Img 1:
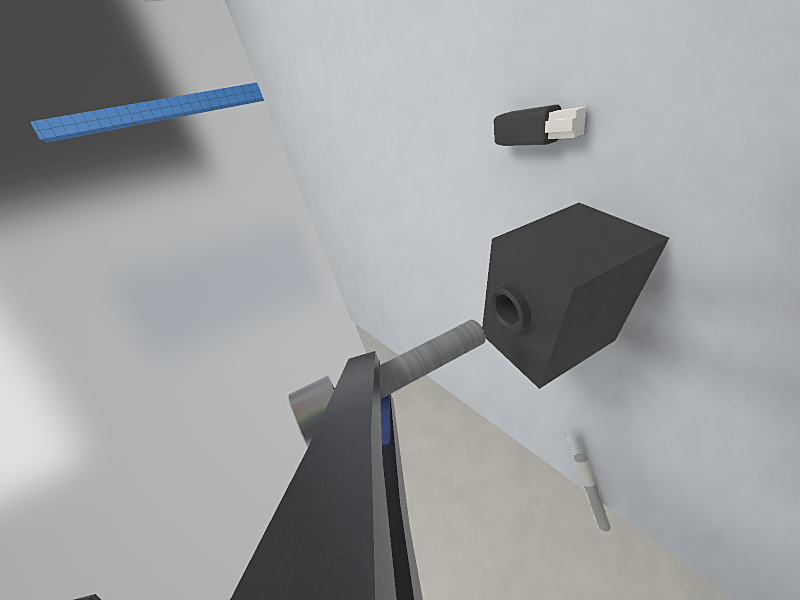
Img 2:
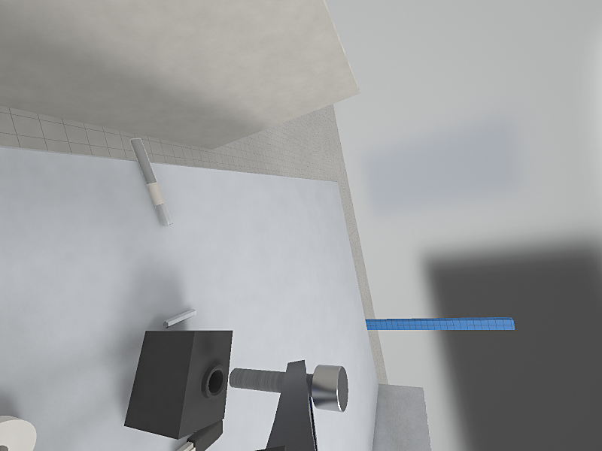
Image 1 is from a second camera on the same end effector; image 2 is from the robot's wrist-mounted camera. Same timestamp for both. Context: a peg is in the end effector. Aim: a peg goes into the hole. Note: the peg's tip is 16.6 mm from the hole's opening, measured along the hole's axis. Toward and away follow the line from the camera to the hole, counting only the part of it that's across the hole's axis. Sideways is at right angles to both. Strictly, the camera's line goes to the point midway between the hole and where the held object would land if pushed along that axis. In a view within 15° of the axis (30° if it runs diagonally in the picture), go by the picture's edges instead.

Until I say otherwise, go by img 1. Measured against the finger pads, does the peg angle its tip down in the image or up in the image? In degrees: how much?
0°

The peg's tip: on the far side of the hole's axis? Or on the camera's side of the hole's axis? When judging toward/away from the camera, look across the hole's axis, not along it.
far side

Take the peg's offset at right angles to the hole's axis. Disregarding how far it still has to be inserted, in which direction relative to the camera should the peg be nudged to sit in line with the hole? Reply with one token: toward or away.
toward

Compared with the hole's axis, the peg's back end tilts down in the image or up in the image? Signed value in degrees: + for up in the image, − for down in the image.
0

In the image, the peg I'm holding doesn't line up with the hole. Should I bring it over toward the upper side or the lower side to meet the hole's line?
upper

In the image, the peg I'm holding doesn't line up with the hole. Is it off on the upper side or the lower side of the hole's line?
lower
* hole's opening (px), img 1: x=504, y=310
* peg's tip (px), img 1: x=477, y=331
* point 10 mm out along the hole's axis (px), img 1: x=488, y=319
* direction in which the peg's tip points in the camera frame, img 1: [0.87, -0.38, 0.31]
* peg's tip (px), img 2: x=233, y=377
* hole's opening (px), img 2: x=217, y=381
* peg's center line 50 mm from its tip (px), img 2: x=290, y=383
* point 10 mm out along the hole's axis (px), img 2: x=227, y=382
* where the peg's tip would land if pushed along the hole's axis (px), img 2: x=217, y=375
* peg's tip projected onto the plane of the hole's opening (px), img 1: x=504, y=317

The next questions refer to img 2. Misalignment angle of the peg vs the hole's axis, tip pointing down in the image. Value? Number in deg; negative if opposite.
0
